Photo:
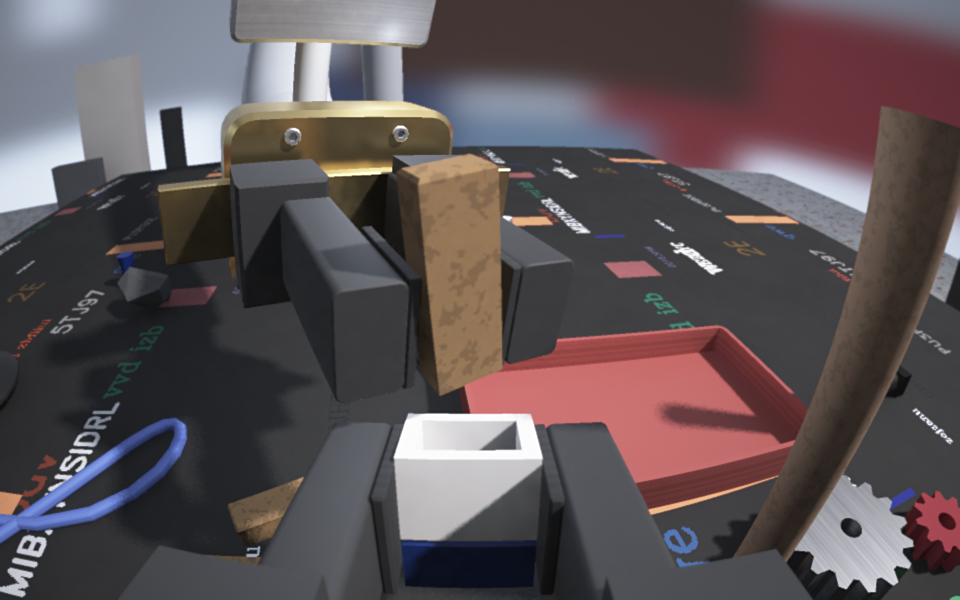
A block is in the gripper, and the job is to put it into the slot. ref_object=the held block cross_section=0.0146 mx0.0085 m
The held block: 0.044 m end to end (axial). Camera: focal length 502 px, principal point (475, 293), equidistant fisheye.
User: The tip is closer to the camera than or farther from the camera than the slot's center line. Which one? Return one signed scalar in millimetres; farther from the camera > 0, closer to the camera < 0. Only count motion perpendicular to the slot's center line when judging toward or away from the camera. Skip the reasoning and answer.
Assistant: 8.7
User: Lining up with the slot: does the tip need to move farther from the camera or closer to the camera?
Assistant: closer
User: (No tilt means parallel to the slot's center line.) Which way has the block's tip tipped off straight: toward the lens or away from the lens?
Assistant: Away from the lens, by 21.5°.
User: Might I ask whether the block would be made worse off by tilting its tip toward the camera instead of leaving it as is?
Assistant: No
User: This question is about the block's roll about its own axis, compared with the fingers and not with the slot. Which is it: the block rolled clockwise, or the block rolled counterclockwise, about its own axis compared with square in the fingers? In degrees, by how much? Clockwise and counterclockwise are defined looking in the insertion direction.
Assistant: counterclockwise, 1.5°
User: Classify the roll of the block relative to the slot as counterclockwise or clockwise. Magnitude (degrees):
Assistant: counterclockwise, 30.9°
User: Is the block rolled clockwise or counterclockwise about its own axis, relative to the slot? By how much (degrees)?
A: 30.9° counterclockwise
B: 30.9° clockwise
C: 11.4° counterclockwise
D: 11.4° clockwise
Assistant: A
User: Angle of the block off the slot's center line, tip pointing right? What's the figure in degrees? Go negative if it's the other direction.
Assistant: 2.8
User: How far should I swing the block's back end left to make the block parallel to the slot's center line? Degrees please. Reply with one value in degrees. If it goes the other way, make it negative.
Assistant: -2.8
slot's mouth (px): (468, 434)
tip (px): (461, 373)
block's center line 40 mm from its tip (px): (448, 186)
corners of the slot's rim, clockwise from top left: (421, 420), (516, 420), (522, 450), (414, 450)
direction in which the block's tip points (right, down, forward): [0.04, 0.86, 0.52]
